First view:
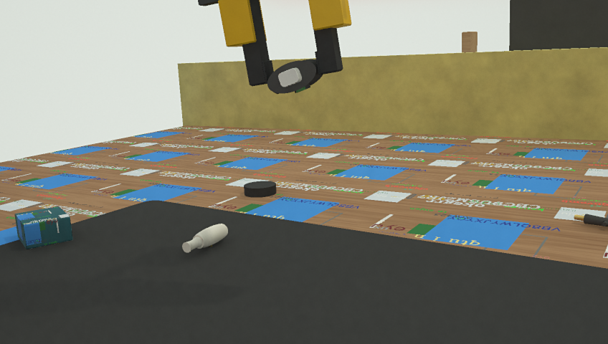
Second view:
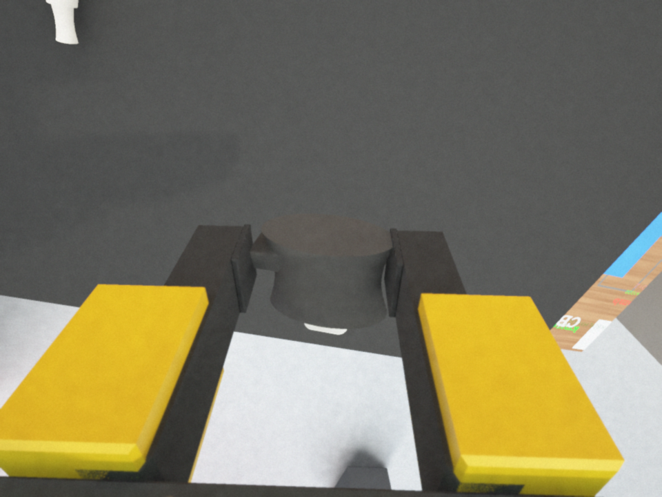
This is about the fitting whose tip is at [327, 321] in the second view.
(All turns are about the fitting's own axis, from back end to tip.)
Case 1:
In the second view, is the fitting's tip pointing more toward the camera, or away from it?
Away
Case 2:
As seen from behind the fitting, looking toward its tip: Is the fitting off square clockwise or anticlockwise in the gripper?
Clockwise
